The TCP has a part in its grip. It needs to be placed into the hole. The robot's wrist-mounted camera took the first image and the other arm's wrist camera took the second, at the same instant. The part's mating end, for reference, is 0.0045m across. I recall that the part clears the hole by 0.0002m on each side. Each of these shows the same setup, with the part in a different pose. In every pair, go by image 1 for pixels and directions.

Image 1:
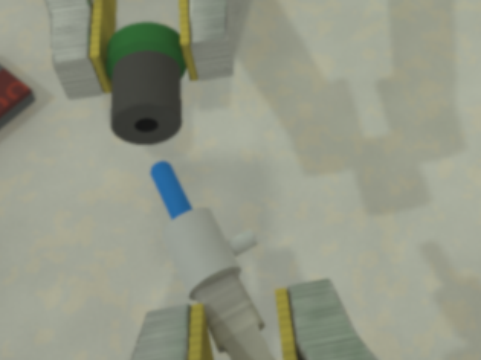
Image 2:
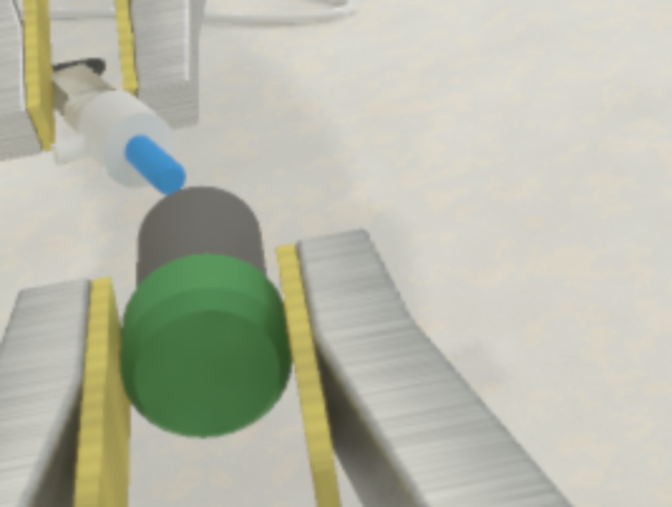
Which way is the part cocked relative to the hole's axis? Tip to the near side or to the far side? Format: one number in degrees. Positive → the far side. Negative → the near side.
-4

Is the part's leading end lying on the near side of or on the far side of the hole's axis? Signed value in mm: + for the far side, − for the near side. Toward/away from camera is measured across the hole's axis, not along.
-2.1

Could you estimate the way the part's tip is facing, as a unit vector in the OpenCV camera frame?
[-0.49, -0.70, 0.52]

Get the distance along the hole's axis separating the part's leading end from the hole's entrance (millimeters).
11.9 mm

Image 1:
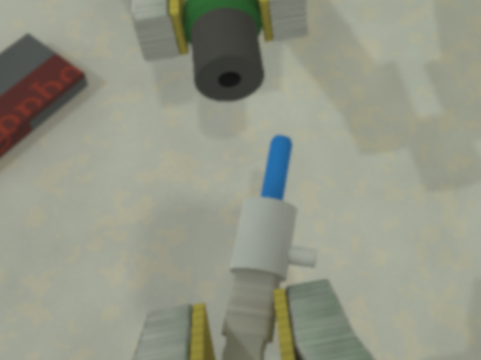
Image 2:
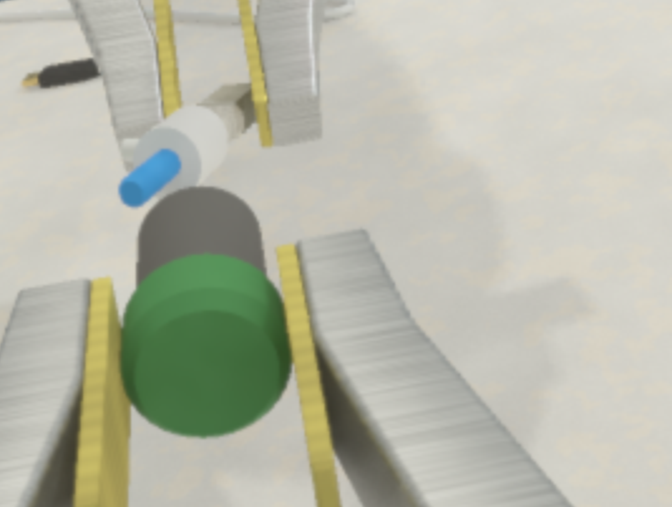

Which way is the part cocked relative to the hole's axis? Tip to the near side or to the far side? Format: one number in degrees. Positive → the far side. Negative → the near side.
-17

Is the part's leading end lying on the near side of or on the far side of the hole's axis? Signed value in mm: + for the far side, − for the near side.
1.8

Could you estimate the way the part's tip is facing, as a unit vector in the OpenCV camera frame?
[0.15, -0.85, 0.51]

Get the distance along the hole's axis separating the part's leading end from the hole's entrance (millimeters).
16.5 mm

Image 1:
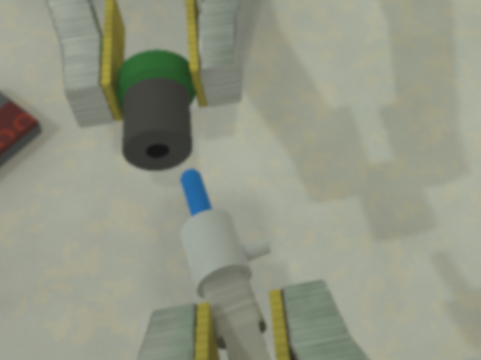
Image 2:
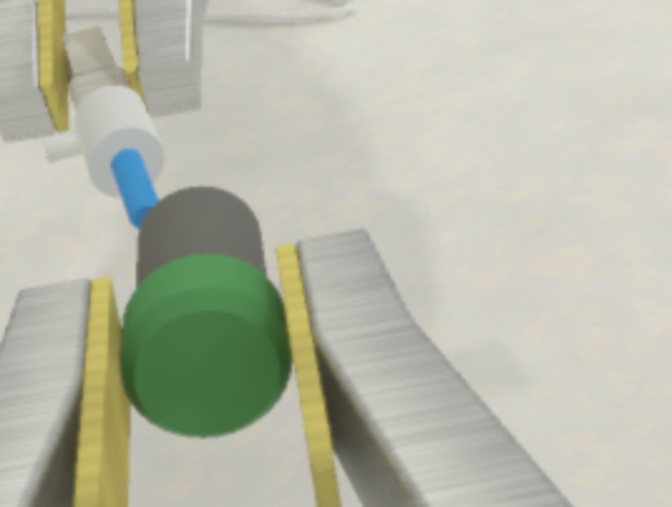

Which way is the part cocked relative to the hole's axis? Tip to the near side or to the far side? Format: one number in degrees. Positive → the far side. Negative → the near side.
4

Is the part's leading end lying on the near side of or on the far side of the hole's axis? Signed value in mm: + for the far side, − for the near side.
-0.7

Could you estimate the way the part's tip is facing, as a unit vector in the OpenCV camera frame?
[-0.36, -0.60, 0.72]

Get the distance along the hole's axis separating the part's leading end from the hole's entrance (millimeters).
7.3 mm

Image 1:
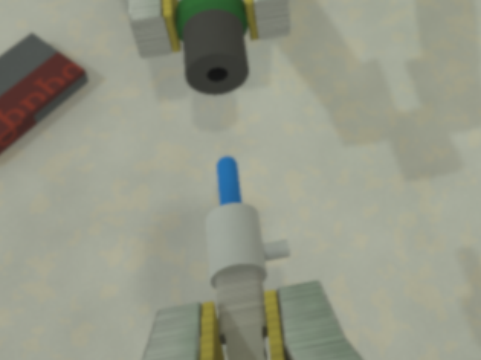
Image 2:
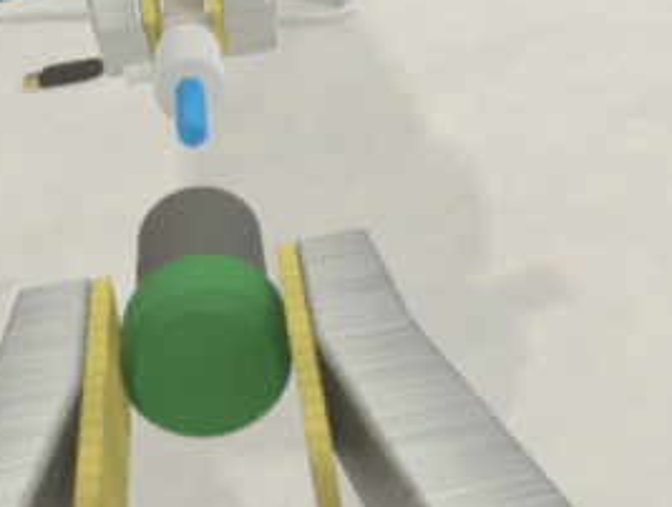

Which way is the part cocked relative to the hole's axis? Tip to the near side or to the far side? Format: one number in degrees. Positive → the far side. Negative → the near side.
0

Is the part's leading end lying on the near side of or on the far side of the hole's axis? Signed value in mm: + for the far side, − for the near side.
-0.1

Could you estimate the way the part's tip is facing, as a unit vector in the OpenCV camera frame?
[-0.17, -0.67, 0.72]

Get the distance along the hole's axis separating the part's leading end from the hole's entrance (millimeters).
25.5 mm

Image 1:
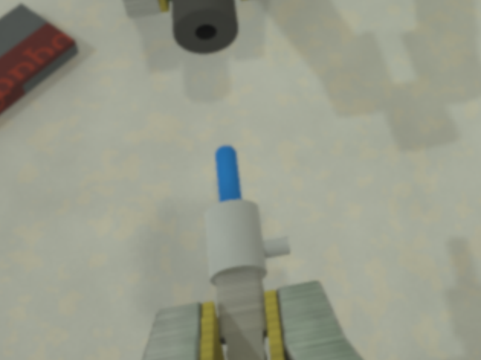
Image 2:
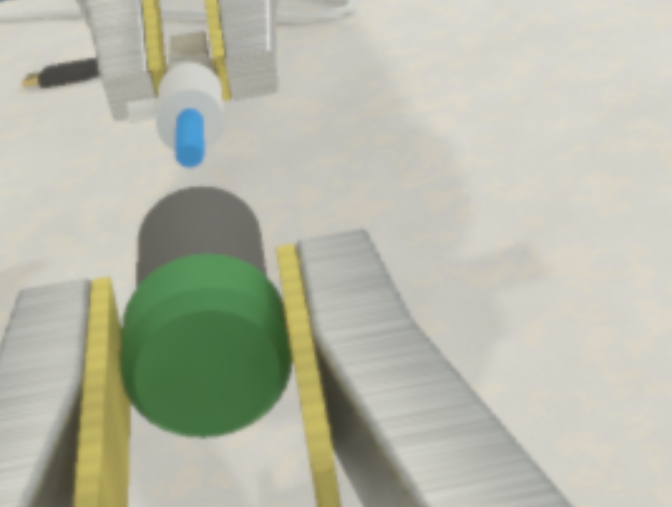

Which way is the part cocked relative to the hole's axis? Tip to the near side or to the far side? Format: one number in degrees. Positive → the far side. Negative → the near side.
-8

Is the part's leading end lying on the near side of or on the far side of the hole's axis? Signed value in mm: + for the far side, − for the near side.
5.5

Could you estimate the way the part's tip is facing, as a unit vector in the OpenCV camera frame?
[-0.17, -0.76, 0.62]

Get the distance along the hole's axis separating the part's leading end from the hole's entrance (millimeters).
30.1 mm

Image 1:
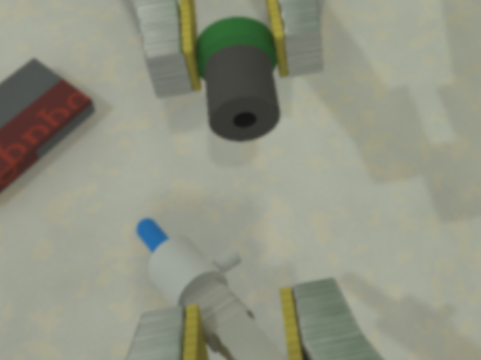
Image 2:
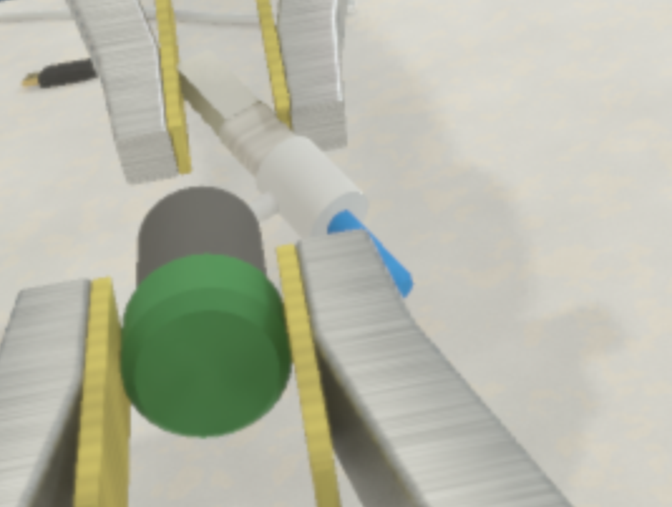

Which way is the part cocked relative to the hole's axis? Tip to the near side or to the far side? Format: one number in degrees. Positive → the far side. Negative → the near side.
22

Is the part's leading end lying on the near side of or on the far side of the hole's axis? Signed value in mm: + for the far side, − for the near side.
21.6

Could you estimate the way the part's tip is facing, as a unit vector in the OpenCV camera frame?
[-0.58, -0.28, 0.76]

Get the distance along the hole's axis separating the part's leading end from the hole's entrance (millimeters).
9.0 mm
